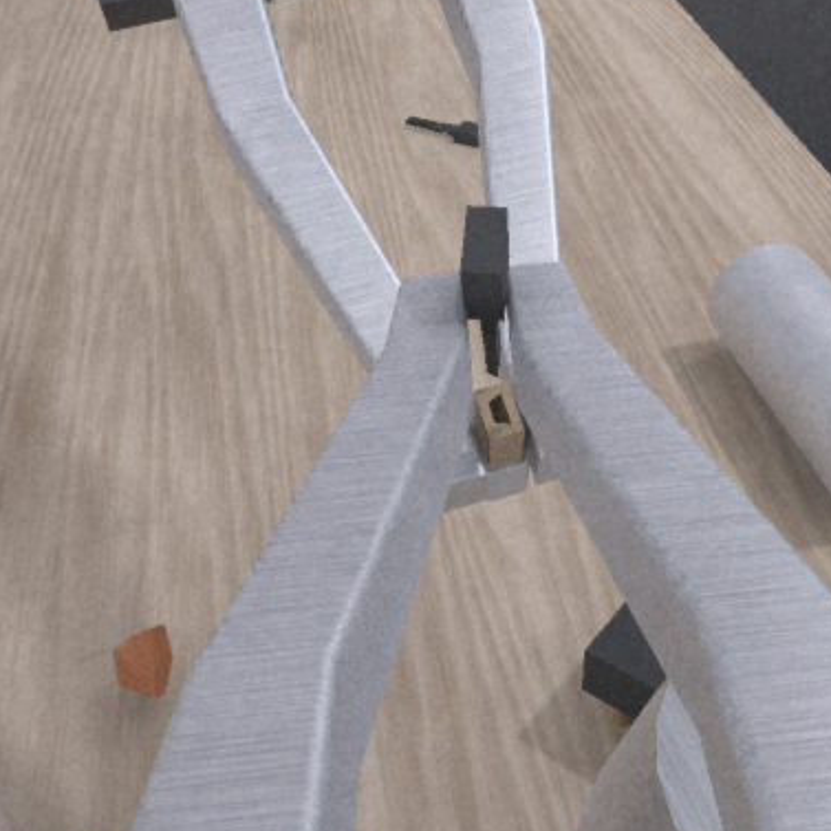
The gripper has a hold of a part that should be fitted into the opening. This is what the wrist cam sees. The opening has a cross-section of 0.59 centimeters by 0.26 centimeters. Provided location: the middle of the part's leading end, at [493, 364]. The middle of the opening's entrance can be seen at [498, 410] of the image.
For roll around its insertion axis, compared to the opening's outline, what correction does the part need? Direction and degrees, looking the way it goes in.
Counterclockwise 22°

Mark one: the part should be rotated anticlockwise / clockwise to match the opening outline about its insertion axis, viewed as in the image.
anticlockwise

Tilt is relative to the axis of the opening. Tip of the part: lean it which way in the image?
Left

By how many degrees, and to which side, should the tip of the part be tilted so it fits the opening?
3° to the left

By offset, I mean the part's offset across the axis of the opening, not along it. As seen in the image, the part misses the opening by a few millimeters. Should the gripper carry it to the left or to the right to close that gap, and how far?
To the right, 1.1 mm

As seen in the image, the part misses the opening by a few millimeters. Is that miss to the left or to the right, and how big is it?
To the left, 1.1 mm

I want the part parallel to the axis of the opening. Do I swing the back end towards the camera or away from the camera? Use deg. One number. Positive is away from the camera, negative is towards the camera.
-1

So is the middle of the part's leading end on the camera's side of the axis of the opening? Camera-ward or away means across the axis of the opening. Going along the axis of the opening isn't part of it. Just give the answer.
no

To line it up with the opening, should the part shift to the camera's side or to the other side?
the camera's side
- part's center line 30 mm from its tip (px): [486, 269]
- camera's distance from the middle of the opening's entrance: 20.9 cm
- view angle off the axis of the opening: 24°
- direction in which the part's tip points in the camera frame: [0.01, 0.56, 0.83]
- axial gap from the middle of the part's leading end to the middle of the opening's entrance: 0.2 mm
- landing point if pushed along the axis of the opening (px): [493, 365]
